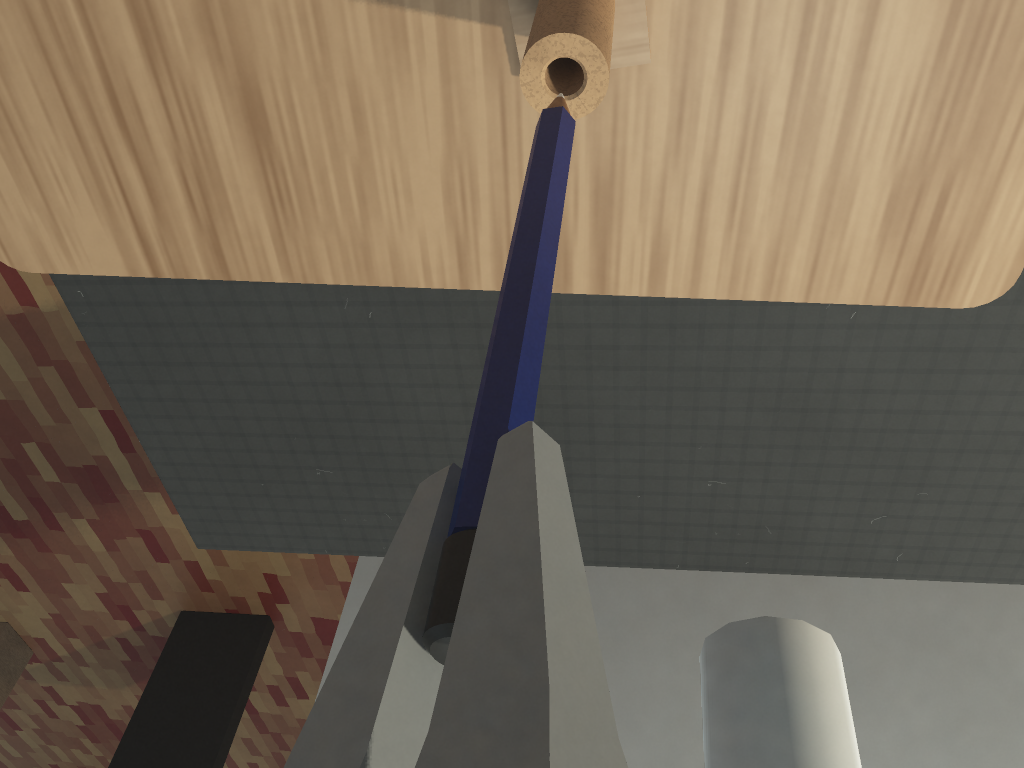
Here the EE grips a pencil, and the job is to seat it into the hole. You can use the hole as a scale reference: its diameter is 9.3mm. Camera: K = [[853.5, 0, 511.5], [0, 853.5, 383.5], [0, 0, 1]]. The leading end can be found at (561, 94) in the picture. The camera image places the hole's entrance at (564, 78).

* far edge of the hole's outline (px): (560, 97)
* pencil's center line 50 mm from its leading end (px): (540, 208)
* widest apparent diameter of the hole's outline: 39 px
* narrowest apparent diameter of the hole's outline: 38 px
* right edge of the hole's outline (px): (583, 81)
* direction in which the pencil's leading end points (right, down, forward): [0.12, -0.67, 0.73]
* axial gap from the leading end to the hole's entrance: 9.3 mm
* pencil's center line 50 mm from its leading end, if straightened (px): (540, 208)
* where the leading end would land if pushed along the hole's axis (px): (564, 78)
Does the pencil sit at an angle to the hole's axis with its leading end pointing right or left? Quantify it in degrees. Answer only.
0.0°
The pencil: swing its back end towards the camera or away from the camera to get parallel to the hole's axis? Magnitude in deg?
0.0°
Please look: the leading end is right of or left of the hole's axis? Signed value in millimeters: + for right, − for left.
0.0
